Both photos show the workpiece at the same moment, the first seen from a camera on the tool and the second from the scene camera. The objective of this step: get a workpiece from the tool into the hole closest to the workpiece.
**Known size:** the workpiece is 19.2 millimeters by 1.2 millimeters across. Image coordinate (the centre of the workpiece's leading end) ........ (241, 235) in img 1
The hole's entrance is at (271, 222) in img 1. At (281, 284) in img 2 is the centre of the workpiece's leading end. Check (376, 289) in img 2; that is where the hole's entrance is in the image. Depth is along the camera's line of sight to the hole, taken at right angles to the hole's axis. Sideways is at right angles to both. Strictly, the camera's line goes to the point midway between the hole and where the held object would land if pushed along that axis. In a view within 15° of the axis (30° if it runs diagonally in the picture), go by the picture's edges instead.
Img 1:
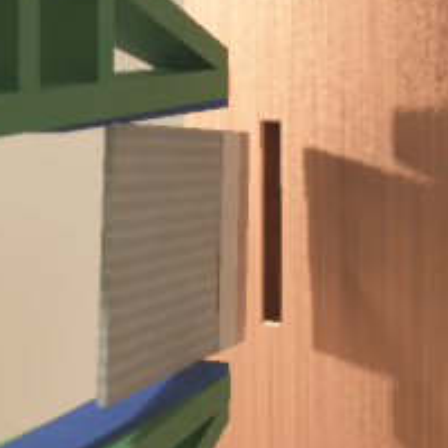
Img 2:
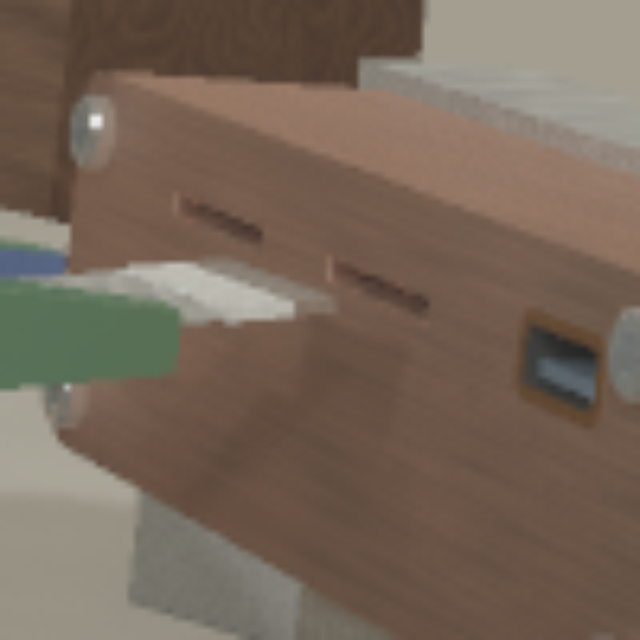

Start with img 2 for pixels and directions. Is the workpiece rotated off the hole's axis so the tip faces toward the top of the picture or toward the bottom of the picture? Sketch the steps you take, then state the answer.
Tip at (281, 284)
10 mm back along its center line: (171, 294)
If it were straight, that would be at (167, 279)
The difference has a component of 15.4 px toward the bottom of the picture
At about 12.38 px/mm, that's 15.4 / 12.38 = 1.2 mm
Its tail end leans asin(1.2 / 10) = 7° that way, so its tip points toward the top of the picture
Answer: Up
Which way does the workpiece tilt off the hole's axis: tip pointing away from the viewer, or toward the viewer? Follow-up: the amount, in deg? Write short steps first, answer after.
Tip at (281, 284)
10 mm back along its center line: (171, 294)
If it were straight, that would be at (167, 279)
The difference has a component of 3.4 px toward the viewer
At about 4.68 px/mm, that's 3.4 / 4.68 = 0.7 mm
Its tail end leans asin(0.7 / 10) = 4° that way, so its tip points away from the viewer
Answer: Away, 4 degrees
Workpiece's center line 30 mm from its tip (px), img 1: (144, 255)
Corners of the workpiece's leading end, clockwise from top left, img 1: (238, 131), (250, 131), (245, 340), (233, 339)
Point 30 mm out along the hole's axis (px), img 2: (35, 271)
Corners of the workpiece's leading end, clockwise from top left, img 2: (227, 258), (337, 298), (337, 312), (227, 272)
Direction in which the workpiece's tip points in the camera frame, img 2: [0.90, -0.05, 0.43]
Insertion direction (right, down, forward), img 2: [0.93, 0.07, 0.35]
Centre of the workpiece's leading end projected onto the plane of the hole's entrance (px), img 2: (375, 289)
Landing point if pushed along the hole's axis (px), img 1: (271, 223)
